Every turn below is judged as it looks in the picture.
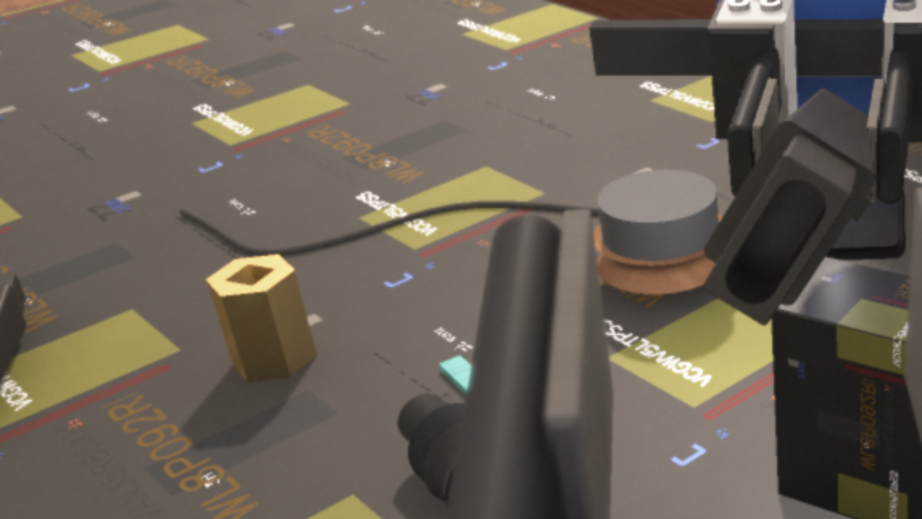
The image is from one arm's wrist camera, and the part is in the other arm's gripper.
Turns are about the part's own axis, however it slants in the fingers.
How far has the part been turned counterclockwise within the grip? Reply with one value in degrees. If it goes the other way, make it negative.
-32
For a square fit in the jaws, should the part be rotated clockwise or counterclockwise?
counterclockwise
